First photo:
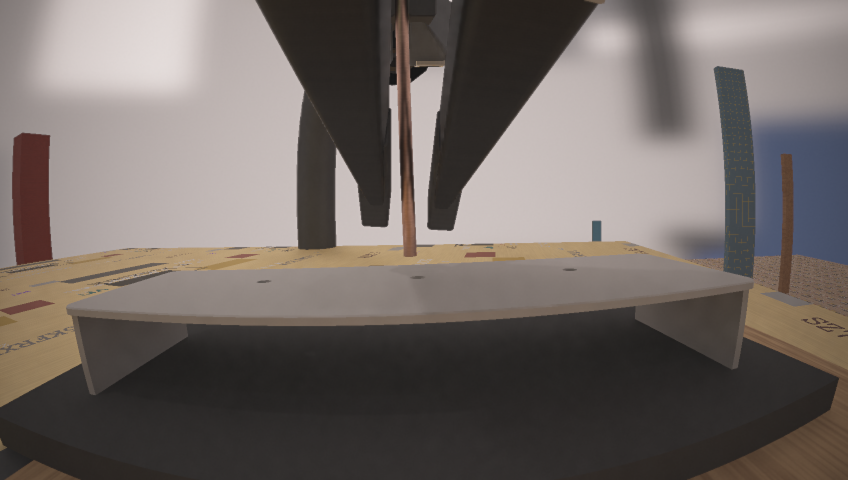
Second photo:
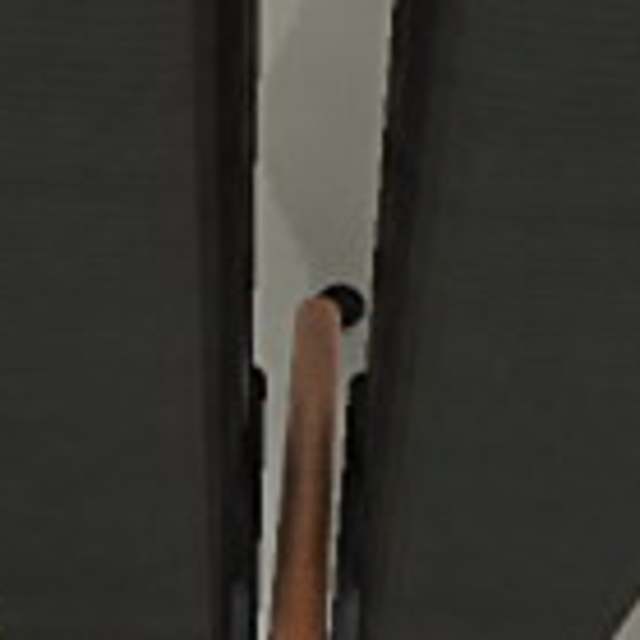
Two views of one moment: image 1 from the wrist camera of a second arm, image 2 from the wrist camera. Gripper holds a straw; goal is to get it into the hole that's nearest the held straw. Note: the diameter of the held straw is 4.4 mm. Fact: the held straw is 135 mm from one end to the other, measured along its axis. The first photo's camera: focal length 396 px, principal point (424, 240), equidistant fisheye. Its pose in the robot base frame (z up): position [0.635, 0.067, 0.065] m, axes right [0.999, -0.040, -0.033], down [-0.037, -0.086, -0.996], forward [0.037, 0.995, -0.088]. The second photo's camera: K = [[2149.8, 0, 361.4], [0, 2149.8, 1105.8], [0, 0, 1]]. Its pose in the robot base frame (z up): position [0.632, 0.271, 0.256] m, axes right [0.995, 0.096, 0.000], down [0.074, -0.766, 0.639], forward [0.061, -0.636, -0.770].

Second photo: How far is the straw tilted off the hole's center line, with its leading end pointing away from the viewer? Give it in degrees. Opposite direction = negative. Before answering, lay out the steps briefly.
If it were straight, the straw would be seen about 20° from end-on
It's seen about 23° from end-on
Its tail end leans 23 - 20 = 3° away from the viewer, so its leading end points toward the viewer
Answer: -3
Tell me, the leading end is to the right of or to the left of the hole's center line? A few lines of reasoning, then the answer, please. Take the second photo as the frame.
Leading end at (317, 318), hole at (340, 310)
Gap along the axis ≈ 7.1 mm
Pushed straight in, it lands at (318, 292)
Its miss has a component of 22.2 px to the left
Scale that way ≈ 10.1 px/mm
Offset = 22.2 / 10.1 = 2.2 mm
Answer: left
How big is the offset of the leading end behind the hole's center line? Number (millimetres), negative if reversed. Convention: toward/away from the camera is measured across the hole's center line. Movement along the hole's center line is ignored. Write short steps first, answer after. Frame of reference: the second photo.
The second photo: leading end at (317, 318), hole at (340, 310)
The first photo: leading end at (410, 255), hole at (418, 277)
Let g be the gap along the axis, d the offset away from the second photo's camera, and s the offset to the right in the second photo
s ≈ -2.2 mm
In the second photo it looks 0.7 mm out along the axis: 0.33 g + 0.94 d + 0.01 s = 0.7
In the first photo it looks 7.3 mm out along the axis: 0.98 g - 0.18 d + 0.01 s = 7.3
Solving: g = 7.2 mm, d = -1.7 mm
Answer: -1.7
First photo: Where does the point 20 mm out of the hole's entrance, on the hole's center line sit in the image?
(415, 216)
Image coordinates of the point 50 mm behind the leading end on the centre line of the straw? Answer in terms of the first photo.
(404, 105)
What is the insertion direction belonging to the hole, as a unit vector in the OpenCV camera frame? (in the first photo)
[0.03, 1.00, 0.09]
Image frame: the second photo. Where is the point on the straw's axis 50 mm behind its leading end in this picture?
(301, 575)
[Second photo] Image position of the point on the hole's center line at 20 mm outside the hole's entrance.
(338, 387)
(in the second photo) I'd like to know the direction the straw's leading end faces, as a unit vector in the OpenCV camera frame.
[0.01, -0.68, 0.74]
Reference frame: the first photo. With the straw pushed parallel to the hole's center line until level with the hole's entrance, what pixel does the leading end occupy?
(411, 276)
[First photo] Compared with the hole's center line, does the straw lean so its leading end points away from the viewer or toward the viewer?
away
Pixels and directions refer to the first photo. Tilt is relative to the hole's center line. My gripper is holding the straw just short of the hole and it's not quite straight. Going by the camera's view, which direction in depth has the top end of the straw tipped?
Toward the camera
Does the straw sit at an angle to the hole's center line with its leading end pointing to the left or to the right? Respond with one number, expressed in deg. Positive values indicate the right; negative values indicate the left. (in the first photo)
0
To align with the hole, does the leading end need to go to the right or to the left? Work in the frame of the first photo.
right
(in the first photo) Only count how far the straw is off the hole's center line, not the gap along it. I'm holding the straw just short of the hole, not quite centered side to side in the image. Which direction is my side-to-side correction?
Rightward.
